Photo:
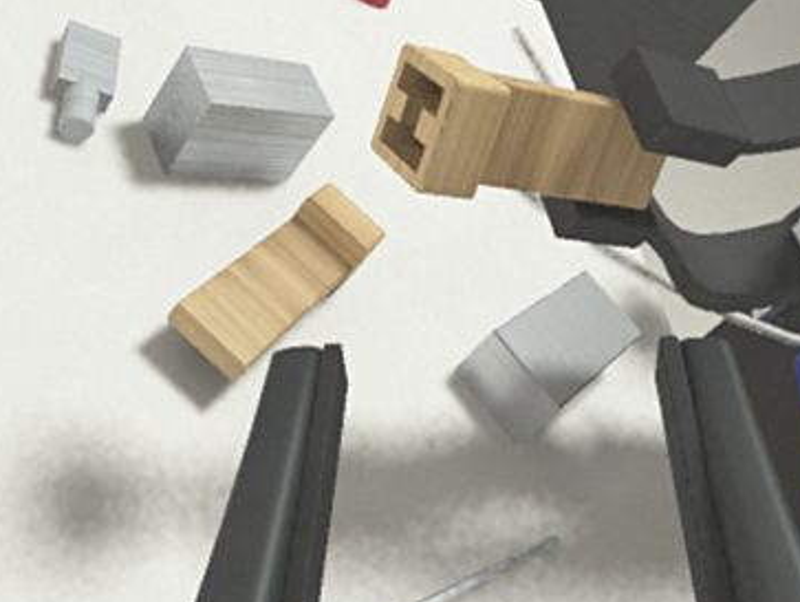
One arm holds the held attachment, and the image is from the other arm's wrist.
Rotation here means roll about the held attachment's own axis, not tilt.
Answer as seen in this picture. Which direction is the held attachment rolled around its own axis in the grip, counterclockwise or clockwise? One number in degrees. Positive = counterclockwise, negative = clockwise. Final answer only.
29
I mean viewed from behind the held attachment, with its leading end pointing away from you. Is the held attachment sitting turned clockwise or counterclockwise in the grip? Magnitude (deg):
clockwise, 29°
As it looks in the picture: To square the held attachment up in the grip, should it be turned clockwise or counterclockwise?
clockwise
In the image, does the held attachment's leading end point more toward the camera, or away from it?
toward
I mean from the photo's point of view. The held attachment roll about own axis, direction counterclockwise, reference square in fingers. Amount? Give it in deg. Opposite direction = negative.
29
